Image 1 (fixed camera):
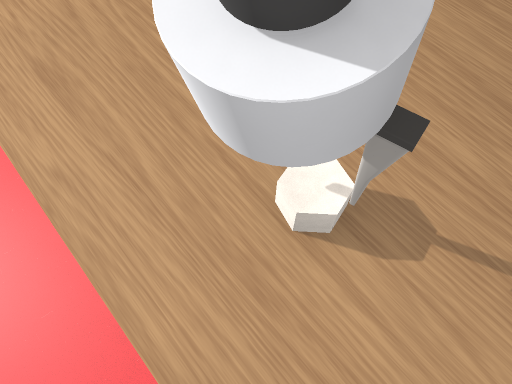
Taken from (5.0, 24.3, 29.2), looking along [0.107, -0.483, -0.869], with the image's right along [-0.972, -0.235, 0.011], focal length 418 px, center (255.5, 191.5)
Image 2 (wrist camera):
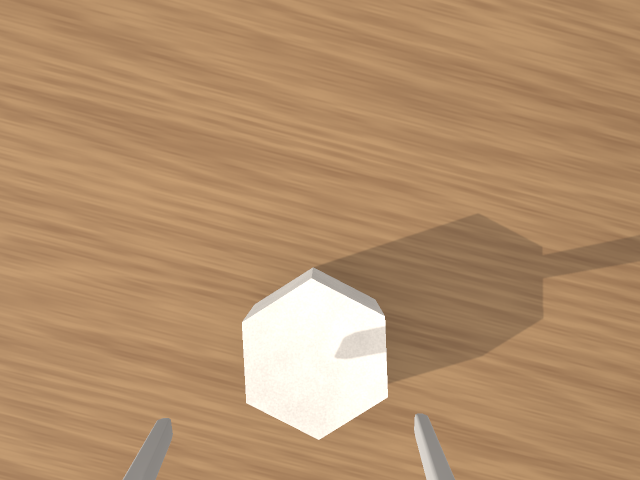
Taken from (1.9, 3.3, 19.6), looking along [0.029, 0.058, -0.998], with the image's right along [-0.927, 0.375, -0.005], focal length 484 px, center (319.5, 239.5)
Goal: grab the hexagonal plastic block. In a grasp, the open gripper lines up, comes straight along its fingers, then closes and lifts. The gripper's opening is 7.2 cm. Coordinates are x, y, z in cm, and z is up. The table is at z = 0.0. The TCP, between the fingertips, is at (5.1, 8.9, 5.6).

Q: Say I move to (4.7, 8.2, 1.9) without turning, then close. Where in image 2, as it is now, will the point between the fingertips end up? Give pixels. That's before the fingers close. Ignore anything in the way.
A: (302, 358)

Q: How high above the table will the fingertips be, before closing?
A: 1.9 cm

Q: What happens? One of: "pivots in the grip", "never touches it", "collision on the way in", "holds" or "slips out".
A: holds

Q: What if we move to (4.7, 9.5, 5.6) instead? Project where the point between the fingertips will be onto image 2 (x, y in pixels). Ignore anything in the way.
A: (314, 436)
